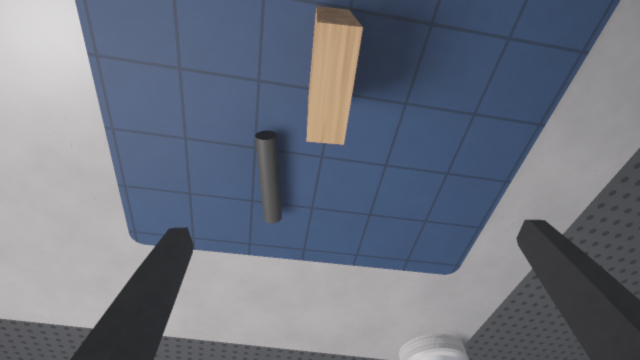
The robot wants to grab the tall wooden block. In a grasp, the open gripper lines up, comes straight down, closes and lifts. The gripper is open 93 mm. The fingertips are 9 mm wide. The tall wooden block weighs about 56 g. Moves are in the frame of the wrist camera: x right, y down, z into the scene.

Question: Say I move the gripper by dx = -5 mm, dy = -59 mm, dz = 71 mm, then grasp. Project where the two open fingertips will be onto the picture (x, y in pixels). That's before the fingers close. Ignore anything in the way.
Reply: [238, 94] and [422, 90]

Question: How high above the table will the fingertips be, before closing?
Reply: 75 mm

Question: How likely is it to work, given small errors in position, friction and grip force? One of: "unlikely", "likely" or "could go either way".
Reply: unlikely

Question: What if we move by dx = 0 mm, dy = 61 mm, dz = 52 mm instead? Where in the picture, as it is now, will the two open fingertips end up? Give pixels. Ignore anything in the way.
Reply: [238, 351] and [446, 347]

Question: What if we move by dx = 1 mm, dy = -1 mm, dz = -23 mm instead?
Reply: [151, 251] and [592, 241]

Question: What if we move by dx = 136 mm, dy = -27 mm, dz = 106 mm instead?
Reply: [481, 161] and [632, 158]
